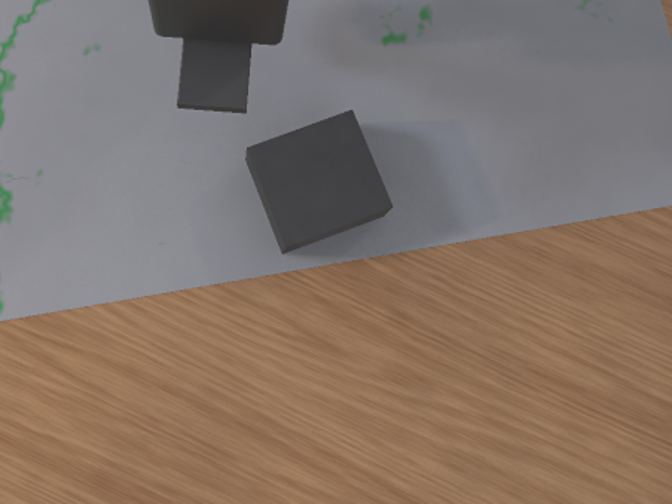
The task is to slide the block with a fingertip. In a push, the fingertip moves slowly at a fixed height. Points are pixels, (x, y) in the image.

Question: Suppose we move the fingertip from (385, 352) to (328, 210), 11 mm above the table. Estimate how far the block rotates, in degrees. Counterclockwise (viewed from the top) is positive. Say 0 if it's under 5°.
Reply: 0
